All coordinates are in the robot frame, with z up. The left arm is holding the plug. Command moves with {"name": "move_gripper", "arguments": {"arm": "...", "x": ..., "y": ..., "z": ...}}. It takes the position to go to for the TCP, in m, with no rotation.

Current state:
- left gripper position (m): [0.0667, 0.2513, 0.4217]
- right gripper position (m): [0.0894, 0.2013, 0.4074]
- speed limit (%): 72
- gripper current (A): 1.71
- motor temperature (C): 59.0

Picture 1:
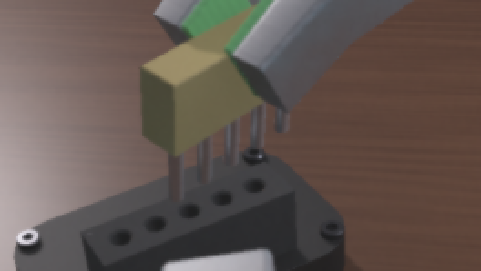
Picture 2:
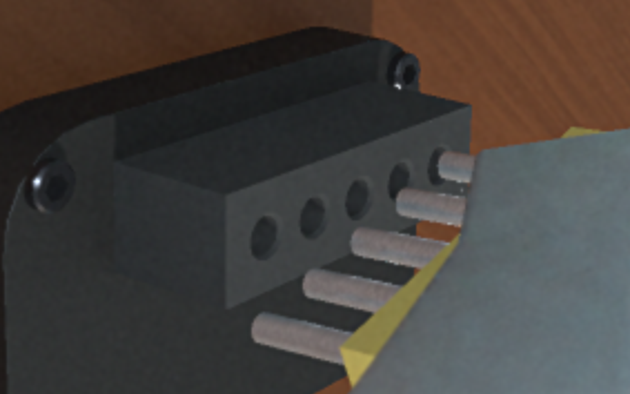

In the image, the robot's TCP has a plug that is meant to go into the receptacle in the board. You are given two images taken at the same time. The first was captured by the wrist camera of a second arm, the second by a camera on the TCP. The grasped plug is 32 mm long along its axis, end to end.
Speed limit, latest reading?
72%
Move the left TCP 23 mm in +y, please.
{"name": "move_gripper", "arguments": {"arm": "left", "x": 0.0667, "y": 0.2743, "z": 0.4217}}
